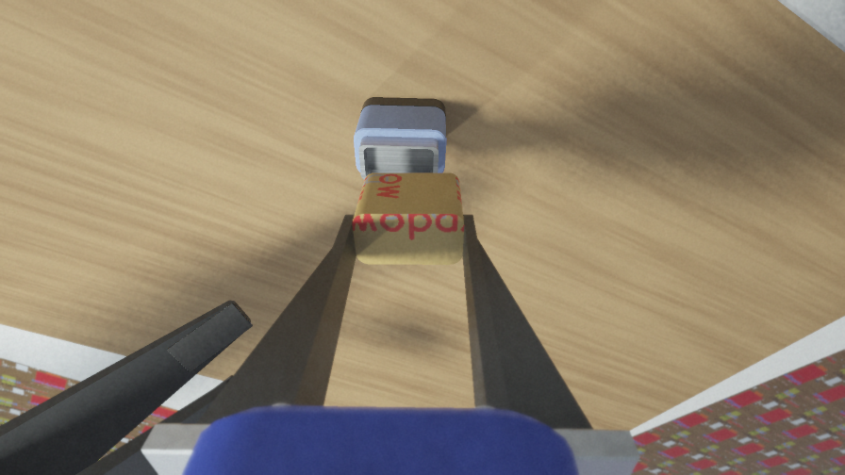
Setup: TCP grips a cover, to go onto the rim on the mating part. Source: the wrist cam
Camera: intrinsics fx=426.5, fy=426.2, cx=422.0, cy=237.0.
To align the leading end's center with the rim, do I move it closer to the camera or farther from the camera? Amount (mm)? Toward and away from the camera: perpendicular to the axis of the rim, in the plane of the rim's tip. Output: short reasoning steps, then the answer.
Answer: Leading end at [412, 196], rim at [398, 164]
Gap along the axis ≈ 19.0 mm
Pushed straight on, it lands at [414, 171]
Its miss has a component of 5.1 px farther from the camera
Scale that way ≈ 1.98 px/mm
Offset = 5.1 / 1.98 = 2.6 mm
Answer: closer, 2.6 mm
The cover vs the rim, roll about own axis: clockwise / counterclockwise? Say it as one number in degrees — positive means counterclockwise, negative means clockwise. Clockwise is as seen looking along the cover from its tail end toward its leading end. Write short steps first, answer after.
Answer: Across its leading end, its midline runs from [365, 196] to [459, 196]
Matched to the rim, that would run from [365, 195] to [459, 197]
So it's rolled about 2° counterclockwise
Answer: 2
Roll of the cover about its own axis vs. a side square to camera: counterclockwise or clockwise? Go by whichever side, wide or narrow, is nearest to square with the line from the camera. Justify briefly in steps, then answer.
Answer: Across its leading end, its midline runs from [365, 196] to [459, 196]
Square to the camera, that would run from [365, 192] to [458, 200]
So it's rolled about 6° counterclockwise
Answer: counterclockwise
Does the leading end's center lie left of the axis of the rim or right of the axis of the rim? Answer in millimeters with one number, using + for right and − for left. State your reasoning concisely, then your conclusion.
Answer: Leading end at [412, 196], rim at [398, 164]
Gap along the axis ≈ 19.0 mm
Pushed straight on, it lands at [414, 171]
Its miss has a component of 15.7 px right
Scale that way ≈ 2.31 px/mm
Offset = 15.7 / 2.31 = 6.8 mm
Answer: 6.8
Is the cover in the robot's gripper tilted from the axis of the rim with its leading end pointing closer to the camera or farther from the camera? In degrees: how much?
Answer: farther, 6°
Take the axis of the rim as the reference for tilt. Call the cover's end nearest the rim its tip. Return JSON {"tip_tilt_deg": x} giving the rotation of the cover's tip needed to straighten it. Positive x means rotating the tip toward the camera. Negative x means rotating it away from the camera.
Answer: {"tip_tilt_deg": 6}
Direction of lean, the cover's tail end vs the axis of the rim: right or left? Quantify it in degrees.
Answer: 0°
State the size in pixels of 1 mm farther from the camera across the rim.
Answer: 2.0
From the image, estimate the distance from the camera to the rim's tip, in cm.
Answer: 18.7 cm
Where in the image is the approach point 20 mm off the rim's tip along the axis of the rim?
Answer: [395, 190]
